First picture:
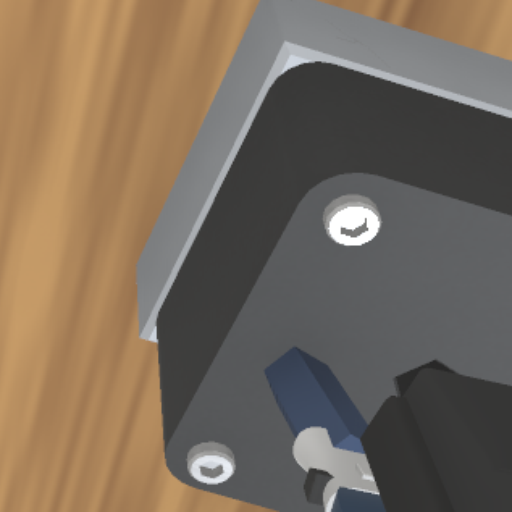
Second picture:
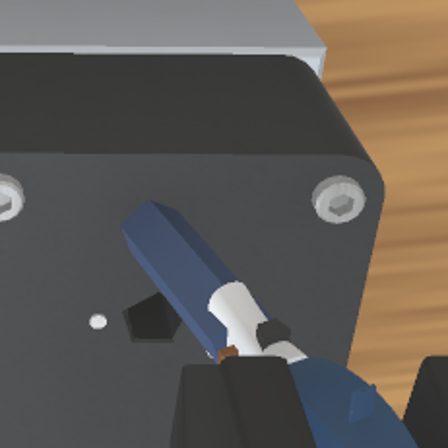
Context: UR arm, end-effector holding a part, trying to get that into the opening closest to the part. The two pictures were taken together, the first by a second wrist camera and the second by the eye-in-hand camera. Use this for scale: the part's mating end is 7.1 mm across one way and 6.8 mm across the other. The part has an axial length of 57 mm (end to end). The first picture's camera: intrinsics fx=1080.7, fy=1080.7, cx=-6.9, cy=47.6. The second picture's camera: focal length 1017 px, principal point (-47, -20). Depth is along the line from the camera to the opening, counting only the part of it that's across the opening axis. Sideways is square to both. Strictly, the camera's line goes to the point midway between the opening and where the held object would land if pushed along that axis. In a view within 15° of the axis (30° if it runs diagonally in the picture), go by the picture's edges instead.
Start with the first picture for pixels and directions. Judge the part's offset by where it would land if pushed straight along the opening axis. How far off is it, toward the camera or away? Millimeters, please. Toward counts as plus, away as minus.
+7 mm
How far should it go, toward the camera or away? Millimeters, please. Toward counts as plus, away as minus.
-7 mm
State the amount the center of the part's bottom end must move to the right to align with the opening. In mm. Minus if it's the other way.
14
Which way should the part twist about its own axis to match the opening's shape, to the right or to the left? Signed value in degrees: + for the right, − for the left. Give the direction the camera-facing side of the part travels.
4
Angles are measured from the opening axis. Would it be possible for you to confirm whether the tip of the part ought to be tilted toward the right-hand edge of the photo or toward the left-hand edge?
It ought to be tilted toward the right-hand edge.
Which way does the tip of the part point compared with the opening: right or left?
Left
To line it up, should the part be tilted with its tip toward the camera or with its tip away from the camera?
Tilt it 16° with its tip toward the camera.
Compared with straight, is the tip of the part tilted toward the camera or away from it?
The tip is tilted 16° away from the camera.
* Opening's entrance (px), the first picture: (429, 388)
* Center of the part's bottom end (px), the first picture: (295, 376)
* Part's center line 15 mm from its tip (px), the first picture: (338, 448)
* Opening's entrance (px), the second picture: (156, 320)
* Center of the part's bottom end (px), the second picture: (147, 224)
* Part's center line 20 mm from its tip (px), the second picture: (250, 349)
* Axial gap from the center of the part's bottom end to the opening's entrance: 1 mm
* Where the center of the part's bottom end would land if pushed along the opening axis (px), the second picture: (145, 217)
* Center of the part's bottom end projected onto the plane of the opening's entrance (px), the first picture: (293, 368)
